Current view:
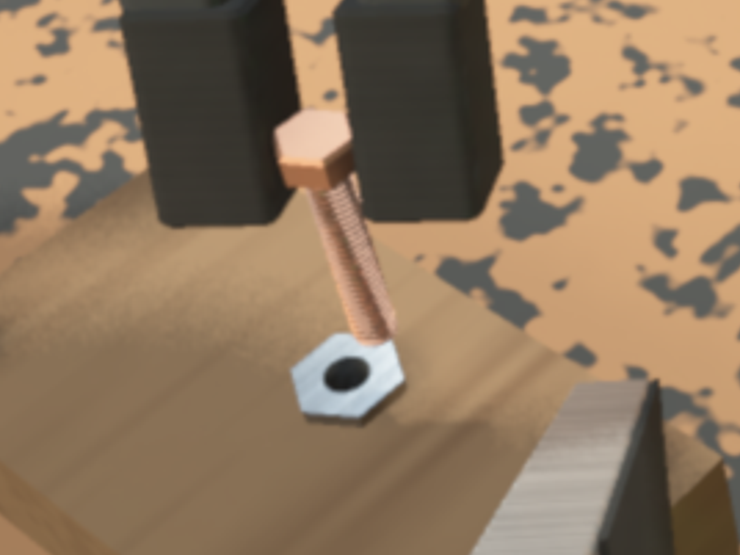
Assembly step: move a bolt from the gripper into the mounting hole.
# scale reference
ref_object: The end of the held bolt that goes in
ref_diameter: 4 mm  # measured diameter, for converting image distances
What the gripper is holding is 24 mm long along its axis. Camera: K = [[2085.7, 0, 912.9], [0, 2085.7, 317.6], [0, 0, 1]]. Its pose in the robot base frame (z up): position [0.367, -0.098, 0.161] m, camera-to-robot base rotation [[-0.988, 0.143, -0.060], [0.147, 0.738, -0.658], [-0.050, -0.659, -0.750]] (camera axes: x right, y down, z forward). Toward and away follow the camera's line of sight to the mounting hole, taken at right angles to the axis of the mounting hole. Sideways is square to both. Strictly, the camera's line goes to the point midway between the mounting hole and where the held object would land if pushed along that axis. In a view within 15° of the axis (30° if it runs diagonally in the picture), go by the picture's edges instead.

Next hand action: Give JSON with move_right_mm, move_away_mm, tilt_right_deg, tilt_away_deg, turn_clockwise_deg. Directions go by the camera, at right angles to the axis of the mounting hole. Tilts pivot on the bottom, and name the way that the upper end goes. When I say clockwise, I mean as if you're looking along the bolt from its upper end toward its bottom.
{"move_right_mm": -3.7, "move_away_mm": 2.4, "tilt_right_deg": -2, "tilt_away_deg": 1, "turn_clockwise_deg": 0}
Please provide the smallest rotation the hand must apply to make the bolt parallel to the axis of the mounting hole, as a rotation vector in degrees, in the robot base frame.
[0, 2, 0]
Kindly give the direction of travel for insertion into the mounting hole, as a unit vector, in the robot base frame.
[0.00, 0.00, -1.00]
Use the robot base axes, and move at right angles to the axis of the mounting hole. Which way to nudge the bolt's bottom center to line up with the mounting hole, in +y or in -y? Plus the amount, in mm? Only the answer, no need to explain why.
1.3 mm -y
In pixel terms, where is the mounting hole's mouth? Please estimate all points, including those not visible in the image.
[346, 374]
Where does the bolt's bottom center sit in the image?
[375, 331]
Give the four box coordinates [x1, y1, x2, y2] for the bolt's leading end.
[353, 314, 398, 347]
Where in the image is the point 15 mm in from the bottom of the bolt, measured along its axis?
[338, 212]
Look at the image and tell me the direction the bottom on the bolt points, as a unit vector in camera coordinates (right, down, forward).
[0.01, 0.66, 0.75]
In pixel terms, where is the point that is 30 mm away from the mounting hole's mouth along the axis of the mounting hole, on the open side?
[251, 133]
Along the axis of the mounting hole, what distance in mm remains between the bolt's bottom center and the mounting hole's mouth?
6.5 mm
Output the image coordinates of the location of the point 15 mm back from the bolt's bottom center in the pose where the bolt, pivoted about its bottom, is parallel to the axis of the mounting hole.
[331, 212]
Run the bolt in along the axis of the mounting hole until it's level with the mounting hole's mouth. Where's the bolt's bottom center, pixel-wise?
[393, 378]
